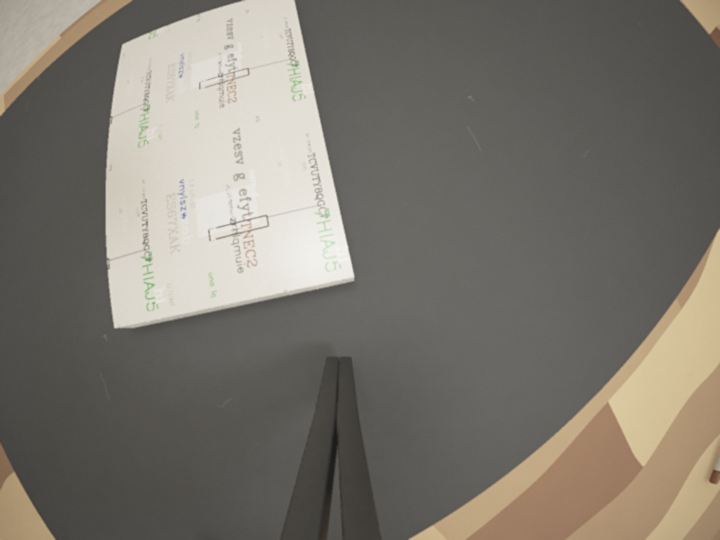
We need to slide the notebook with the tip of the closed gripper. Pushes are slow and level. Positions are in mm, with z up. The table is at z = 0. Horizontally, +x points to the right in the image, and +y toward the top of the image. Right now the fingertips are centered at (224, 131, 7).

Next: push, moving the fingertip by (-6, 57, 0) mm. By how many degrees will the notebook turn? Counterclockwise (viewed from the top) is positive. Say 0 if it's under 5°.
11

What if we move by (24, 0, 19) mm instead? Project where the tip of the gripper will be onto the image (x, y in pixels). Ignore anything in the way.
(417, 384)
